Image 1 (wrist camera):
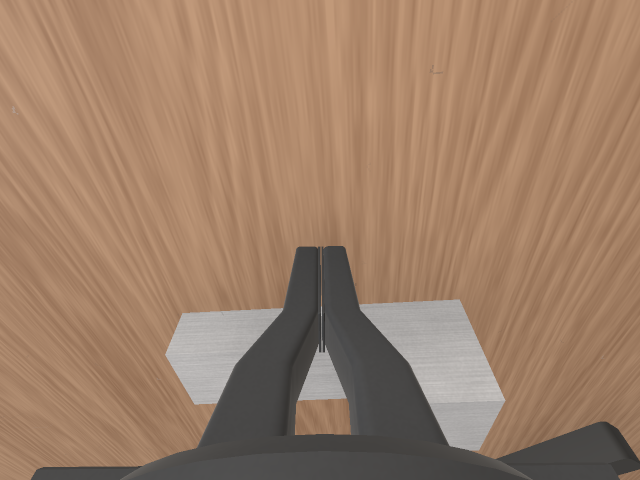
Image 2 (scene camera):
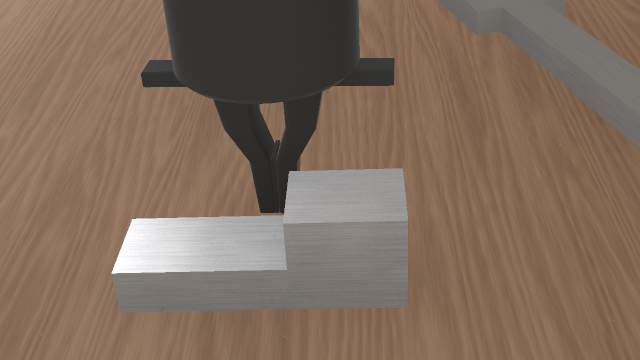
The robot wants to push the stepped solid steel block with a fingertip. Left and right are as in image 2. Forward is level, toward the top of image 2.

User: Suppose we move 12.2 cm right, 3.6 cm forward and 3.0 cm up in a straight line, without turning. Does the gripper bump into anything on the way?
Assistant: No.
